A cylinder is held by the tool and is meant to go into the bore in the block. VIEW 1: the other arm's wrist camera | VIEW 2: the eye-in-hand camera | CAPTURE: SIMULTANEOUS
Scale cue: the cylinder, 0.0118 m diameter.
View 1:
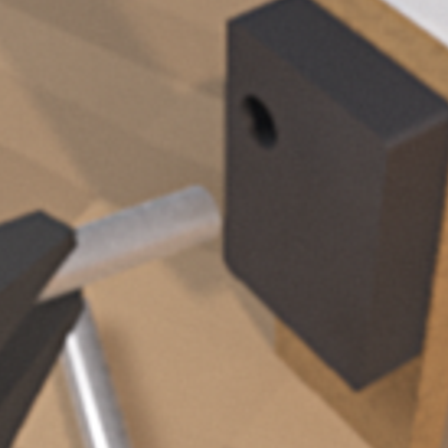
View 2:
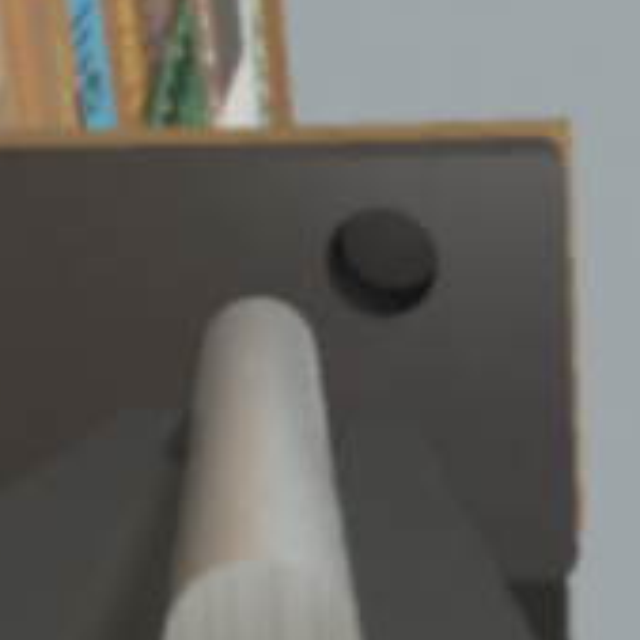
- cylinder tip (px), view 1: [203, 212]
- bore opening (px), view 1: [258, 122]
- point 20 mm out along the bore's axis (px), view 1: [182, 158]
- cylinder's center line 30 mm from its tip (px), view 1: [84, 254]
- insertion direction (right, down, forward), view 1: [0.82, -0.37, 0.43]
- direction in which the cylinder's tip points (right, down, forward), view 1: [0.81, -0.24, 0.53]
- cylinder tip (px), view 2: [258, 352]
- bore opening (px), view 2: [381, 262]
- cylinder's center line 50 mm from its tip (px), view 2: [260, 502]
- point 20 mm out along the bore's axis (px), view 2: [364, 298]
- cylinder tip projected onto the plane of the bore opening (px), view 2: [285, 314]
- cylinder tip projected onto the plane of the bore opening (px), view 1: [274, 177]
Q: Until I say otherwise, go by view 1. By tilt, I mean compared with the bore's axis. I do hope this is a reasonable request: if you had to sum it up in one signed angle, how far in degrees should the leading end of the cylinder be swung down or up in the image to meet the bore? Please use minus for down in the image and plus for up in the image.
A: +6.1°
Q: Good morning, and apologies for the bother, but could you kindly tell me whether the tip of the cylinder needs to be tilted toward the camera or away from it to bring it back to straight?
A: Toward
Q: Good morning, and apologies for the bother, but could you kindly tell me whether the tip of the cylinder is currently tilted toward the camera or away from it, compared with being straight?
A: Away
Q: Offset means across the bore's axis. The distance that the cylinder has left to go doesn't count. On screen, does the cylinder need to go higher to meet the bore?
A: Yes
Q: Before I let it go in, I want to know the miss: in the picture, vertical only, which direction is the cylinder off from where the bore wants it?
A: Down
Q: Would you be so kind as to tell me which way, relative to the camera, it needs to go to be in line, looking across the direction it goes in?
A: Toward the camera
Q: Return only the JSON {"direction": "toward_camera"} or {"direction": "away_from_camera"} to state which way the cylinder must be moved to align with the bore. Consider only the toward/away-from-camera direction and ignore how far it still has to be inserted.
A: {"direction": "toward_camera"}
